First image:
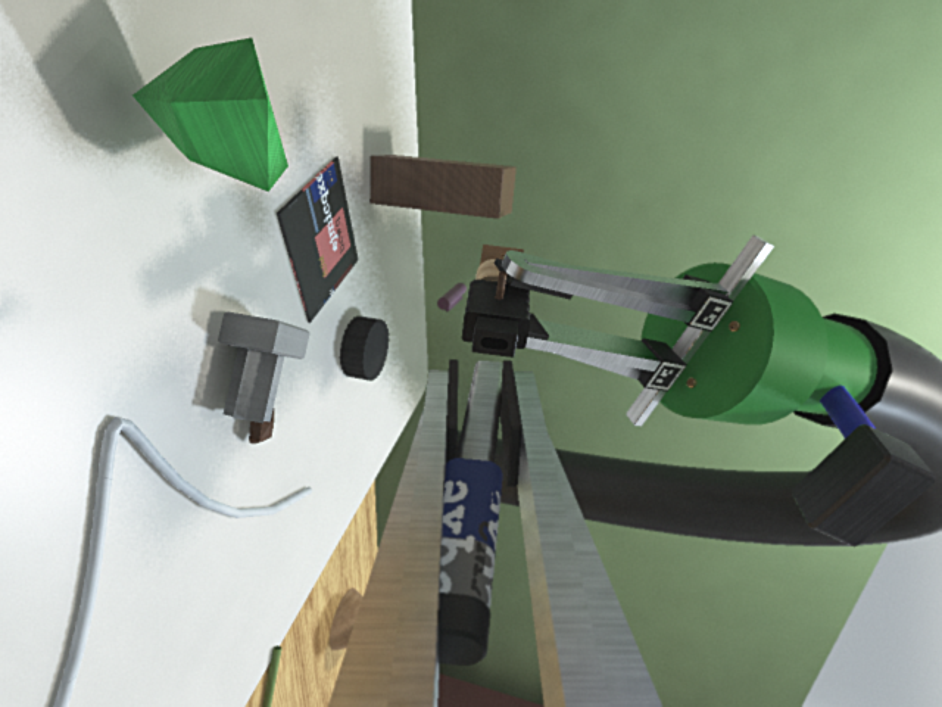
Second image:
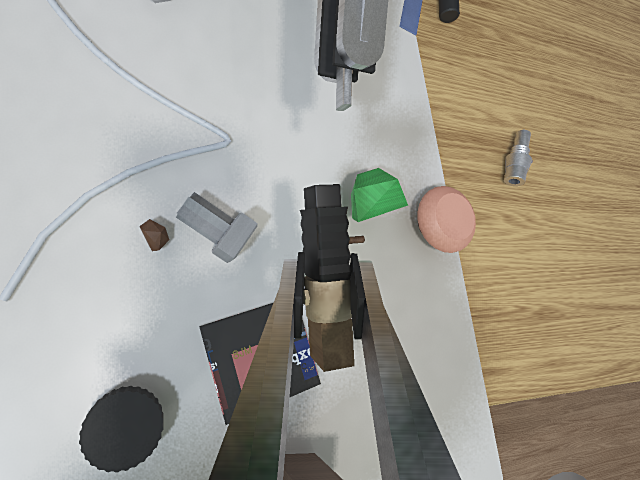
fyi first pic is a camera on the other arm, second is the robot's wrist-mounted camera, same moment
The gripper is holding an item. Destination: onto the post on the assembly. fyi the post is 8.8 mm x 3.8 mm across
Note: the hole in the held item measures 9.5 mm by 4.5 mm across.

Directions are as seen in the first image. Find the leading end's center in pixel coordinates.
(494, 343)
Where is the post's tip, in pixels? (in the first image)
(490, 367)
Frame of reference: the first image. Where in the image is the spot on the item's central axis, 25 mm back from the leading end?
(497, 307)
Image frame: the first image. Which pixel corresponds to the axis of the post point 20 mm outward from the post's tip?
(495, 336)
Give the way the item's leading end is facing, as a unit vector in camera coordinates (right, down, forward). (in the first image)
[-0.08, 0.56, -0.82]
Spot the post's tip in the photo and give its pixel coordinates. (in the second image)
(343, 107)
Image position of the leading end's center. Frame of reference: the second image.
(321, 186)
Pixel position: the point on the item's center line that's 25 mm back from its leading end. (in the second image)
(325, 251)
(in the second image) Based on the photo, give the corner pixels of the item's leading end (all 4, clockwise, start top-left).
(303, 188), (314, 184), (340, 183), (327, 187)
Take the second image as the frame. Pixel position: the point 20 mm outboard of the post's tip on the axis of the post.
(342, 159)
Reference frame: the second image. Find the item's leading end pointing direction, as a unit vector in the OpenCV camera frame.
[-0.06, -1.00, -0.07]
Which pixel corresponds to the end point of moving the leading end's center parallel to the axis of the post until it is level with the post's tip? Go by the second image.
(323, 104)
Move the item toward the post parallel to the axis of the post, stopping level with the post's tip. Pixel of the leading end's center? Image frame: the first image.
(486, 391)
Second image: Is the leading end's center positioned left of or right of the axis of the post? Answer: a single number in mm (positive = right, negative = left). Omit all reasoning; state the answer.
-7.8
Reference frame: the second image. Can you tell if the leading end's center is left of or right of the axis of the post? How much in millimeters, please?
left, 7.8 mm
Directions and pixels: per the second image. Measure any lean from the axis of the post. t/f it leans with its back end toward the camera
false
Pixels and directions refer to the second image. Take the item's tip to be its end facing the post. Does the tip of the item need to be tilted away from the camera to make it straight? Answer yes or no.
yes
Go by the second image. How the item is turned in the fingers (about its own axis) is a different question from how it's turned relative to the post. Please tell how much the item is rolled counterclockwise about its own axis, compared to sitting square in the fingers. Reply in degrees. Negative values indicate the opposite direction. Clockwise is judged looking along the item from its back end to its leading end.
-17
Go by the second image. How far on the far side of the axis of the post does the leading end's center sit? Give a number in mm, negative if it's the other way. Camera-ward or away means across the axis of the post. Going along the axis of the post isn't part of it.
-2.7
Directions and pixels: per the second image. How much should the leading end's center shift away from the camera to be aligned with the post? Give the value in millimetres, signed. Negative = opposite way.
+2.7
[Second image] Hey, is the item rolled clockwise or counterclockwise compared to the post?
counterclockwise
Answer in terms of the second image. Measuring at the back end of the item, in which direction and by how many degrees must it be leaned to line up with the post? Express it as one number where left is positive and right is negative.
+5°
